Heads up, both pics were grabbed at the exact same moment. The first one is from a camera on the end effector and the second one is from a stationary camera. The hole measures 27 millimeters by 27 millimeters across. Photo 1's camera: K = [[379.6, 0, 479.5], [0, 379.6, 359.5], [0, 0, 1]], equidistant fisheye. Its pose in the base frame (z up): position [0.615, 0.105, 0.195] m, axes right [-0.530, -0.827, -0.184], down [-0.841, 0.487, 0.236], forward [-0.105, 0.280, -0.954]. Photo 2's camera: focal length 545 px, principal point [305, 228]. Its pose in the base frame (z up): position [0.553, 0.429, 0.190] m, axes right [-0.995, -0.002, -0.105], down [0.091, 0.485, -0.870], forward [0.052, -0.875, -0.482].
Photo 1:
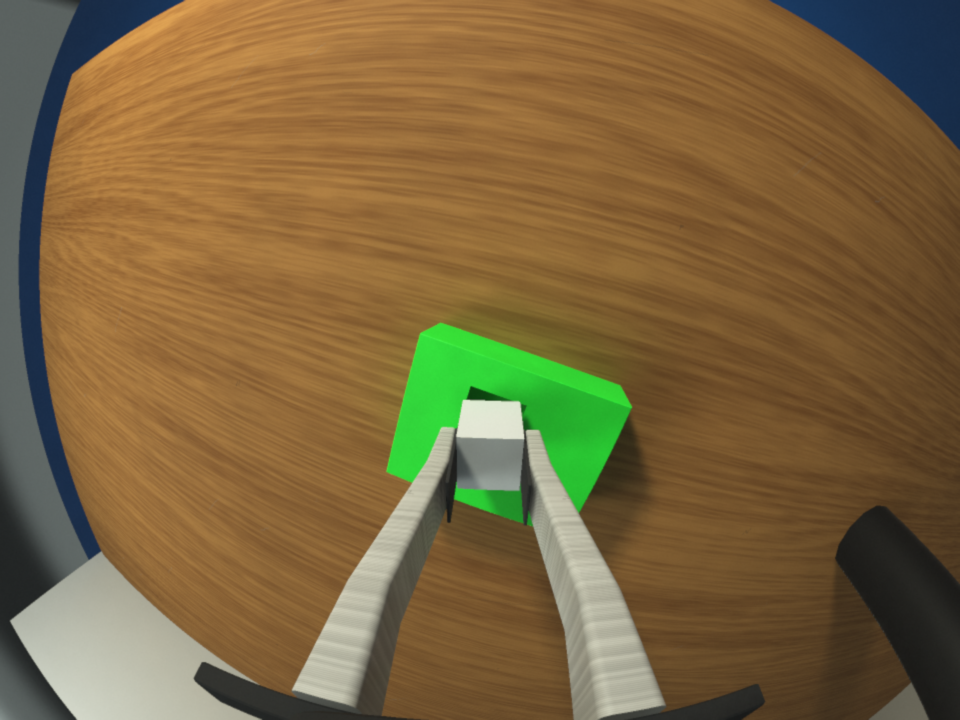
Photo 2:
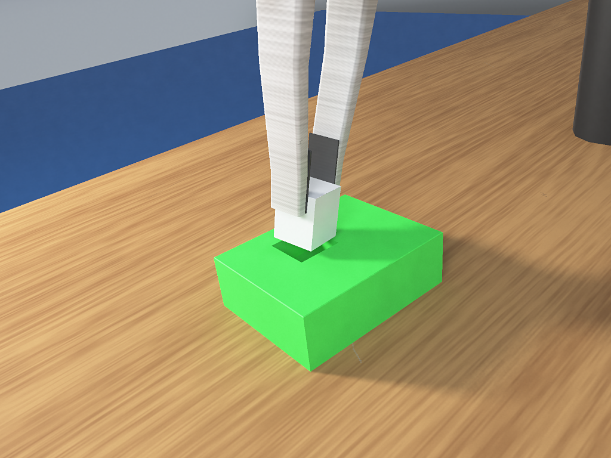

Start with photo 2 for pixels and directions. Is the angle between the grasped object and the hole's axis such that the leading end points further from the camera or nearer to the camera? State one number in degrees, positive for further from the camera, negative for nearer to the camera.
-3
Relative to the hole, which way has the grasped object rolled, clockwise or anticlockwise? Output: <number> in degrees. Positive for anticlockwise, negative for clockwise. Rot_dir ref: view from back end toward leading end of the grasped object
16
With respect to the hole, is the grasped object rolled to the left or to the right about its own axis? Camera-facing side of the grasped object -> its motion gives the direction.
Right
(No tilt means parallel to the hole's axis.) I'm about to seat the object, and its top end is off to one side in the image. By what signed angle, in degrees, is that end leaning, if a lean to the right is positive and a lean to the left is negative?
10°
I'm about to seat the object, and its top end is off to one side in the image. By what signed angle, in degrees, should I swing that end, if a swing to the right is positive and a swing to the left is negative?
-10°
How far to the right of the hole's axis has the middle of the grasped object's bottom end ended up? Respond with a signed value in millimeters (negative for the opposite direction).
1
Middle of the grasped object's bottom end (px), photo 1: [490, 425]
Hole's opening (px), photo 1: [489, 421]
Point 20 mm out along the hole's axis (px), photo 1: [481, 439]
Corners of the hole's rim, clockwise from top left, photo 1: [470, 385], [526, 405], [507, 454], [454, 435]
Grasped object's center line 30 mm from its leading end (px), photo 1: [489, 464]
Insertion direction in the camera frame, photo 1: [0.18, -0.24, 0.95]
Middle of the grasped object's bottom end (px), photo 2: [305, 236]
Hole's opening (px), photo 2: [304, 244]
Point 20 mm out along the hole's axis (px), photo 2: [300, 212]
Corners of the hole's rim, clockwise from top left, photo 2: [271, 245], [307, 227], [338, 242], [301, 262]
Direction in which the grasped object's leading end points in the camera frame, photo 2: [-0.07, 0.90, 0.43]
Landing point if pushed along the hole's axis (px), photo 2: [305, 243]
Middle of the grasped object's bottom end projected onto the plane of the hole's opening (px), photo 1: [492, 421]
